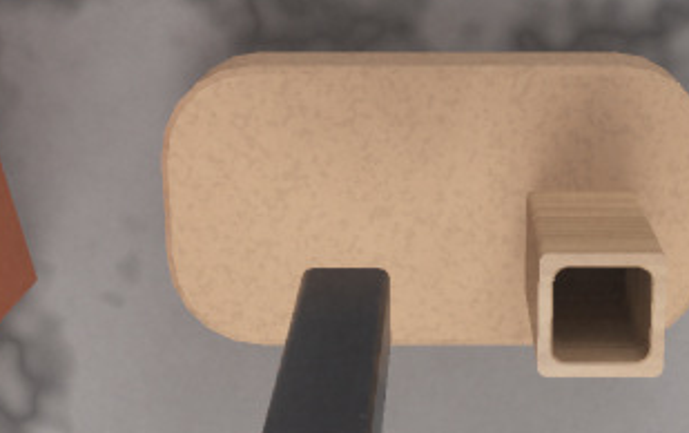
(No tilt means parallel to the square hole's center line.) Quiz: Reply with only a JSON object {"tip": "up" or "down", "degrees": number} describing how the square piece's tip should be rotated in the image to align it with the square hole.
{"tip": "down", "degrees": 4}
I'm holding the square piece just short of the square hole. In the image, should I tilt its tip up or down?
Down
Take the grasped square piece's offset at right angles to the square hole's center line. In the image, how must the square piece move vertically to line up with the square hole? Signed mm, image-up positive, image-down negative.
-1.1 mm
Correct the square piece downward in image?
Yes
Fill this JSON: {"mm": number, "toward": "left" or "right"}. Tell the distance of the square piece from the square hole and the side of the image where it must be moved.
{"mm": 28.7, "toward": "right"}
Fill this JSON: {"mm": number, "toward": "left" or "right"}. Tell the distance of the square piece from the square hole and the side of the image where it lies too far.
{"mm": 28.7, "toward": "left"}
